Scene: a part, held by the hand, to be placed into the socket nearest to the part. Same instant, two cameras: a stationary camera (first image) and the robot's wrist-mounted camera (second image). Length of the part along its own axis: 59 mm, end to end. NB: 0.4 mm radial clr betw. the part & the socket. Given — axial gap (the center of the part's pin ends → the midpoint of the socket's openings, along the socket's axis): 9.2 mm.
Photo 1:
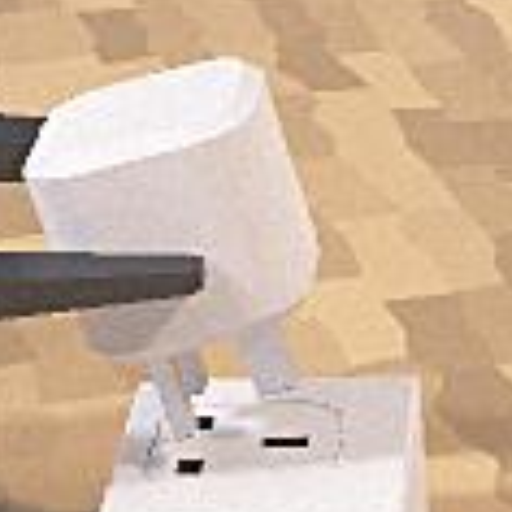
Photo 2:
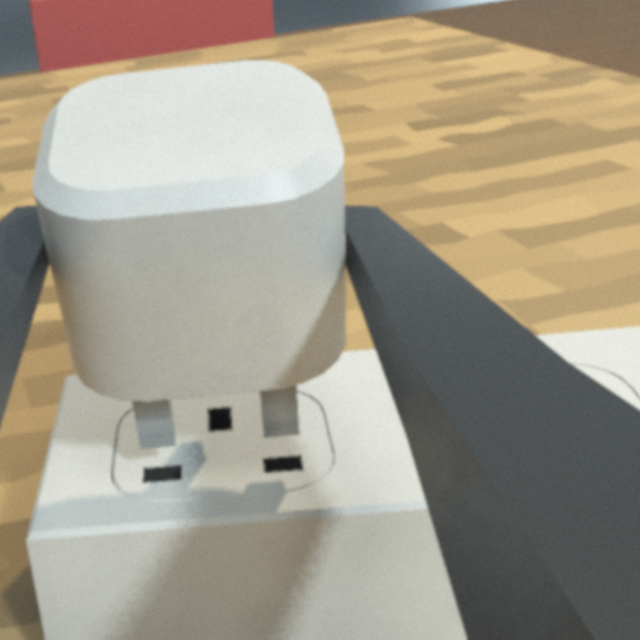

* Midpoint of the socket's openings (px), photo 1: (245,443)
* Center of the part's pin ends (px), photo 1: (241,399)
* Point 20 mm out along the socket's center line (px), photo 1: (237,345)
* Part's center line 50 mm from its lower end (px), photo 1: (156,153)
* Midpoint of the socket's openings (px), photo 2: (220,440)
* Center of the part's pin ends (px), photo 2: (216,398)
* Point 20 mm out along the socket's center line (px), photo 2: (211,346)
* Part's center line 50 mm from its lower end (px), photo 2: (189,169)
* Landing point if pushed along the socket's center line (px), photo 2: (221,440)
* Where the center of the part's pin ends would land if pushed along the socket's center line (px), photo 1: (245,443)
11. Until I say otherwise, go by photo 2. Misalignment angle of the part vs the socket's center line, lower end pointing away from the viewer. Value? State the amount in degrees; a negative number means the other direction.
13
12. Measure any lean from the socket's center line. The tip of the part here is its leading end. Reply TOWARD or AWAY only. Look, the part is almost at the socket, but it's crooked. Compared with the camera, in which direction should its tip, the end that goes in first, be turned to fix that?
TOWARD
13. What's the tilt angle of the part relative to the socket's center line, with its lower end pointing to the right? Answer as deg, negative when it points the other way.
1
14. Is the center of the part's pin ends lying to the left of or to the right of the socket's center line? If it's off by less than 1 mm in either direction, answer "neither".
neither
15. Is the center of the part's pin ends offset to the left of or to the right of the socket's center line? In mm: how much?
0.0 mm
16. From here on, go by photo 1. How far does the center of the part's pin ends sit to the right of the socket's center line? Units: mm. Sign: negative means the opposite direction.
-0.2
